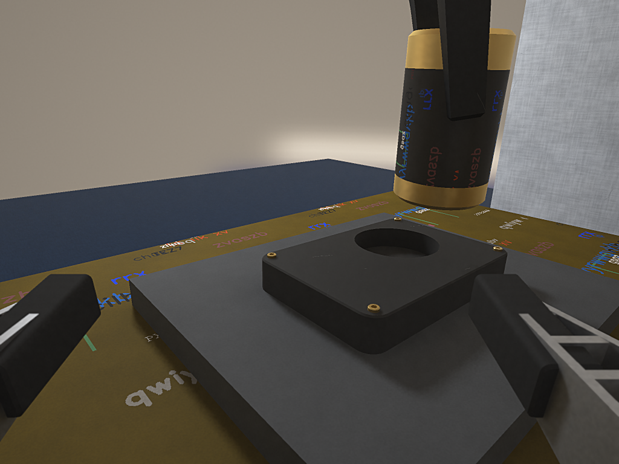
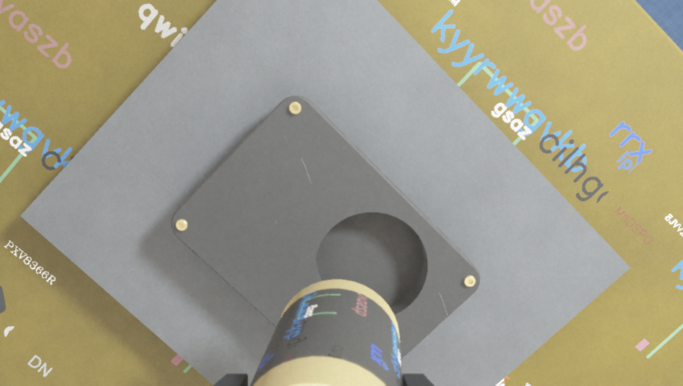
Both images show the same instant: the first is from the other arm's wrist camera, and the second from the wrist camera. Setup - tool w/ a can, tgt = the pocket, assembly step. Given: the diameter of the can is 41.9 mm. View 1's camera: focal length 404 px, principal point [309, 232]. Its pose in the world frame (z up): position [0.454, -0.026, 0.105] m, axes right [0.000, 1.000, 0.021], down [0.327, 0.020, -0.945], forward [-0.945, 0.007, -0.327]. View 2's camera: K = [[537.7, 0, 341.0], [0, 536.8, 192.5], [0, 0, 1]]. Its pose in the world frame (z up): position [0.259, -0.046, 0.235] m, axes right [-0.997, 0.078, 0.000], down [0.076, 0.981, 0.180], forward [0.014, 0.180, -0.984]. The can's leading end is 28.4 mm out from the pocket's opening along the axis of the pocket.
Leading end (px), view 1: [437, 196]
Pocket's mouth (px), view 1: [396, 241]
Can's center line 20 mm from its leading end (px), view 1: [443, 155]
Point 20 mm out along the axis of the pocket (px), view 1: [399, 205]
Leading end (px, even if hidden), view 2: [338, 334]
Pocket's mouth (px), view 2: [371, 266]
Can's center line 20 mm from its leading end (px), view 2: [333, 362]
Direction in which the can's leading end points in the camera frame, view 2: [0.07, -0.18, 0.98]
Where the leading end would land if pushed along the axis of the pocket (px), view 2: [339, 303]
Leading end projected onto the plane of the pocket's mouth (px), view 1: [430, 251]

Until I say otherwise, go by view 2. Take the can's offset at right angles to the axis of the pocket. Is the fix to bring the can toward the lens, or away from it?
Toward the lens, 14.4 mm.

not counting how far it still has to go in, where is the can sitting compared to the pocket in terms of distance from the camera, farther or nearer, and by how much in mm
farther, 14.4 mm

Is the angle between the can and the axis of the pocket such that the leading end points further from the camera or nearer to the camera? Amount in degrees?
0°

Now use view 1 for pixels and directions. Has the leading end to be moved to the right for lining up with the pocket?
No

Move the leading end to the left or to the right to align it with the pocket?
Left
